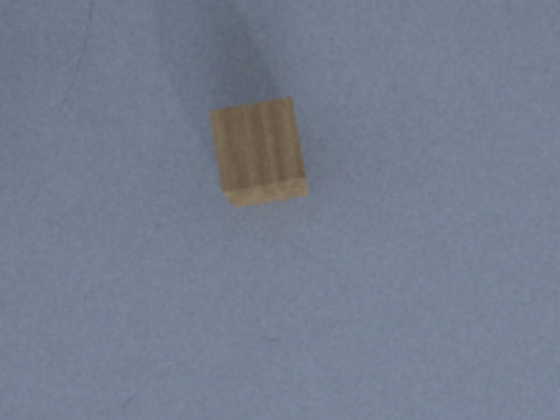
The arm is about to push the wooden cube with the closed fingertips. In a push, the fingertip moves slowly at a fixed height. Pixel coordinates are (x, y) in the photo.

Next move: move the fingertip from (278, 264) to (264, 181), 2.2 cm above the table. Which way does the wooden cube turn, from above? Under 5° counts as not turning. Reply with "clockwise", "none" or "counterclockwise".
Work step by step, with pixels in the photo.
In the photo, it goes mostly up.
The center of mass is at (261, 155). Projected to the push's height, it's at (259, 151).
The push's line passes through the center of mass.
Pushing up, through the center of mass, slides it with almost no turn.
Answer: none
